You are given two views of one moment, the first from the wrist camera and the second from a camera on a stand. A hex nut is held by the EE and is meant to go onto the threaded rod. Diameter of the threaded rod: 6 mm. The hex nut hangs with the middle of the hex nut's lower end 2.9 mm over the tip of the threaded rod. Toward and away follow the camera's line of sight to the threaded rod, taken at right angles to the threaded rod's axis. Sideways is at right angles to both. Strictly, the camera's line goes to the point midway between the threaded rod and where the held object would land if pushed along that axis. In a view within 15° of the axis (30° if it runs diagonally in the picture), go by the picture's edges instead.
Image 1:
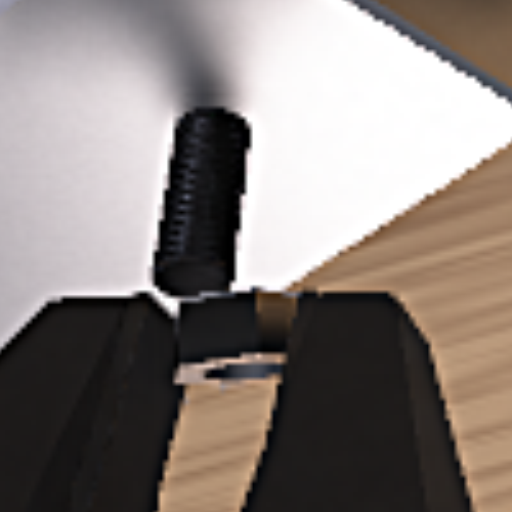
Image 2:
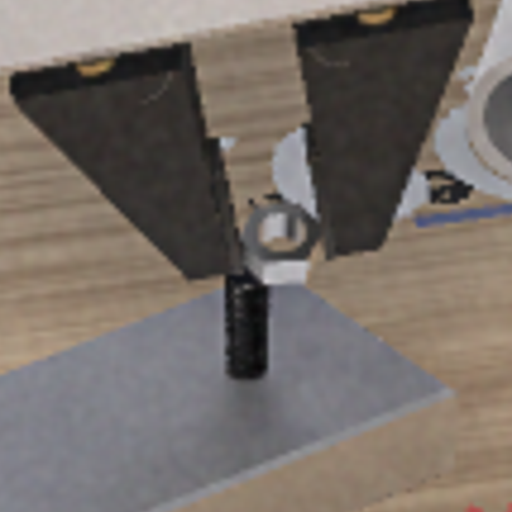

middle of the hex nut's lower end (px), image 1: [247, 305]
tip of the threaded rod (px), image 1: [192, 281]
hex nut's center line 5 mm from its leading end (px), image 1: [248, 369]
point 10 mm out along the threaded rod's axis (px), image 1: [176, 395]
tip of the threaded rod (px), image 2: [247, 274]
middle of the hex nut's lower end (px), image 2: [281, 255]
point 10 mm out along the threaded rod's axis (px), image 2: [248, 211]
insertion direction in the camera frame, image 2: [0.11, 0.82, 0.56]
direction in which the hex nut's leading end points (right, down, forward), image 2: [0.17, 0.57, 0.80]
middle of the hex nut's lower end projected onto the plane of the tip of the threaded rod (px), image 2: [280, 274]
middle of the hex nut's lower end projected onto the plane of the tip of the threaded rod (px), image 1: [250, 274]
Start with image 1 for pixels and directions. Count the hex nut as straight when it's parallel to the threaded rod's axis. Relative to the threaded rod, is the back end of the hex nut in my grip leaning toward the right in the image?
Yes
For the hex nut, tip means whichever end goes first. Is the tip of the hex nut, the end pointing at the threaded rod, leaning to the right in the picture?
No
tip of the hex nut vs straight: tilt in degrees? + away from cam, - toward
-19°
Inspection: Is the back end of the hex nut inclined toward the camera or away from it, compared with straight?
The back end is inclined 19° away from the camera.
